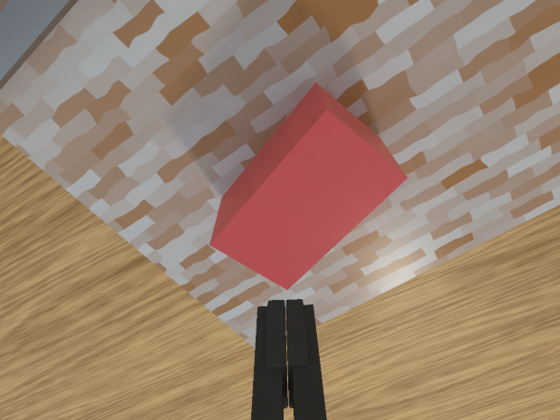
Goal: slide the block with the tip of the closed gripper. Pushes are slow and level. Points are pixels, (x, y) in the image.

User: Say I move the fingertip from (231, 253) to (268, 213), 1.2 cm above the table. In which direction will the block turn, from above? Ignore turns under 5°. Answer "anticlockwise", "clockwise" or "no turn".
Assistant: no turn
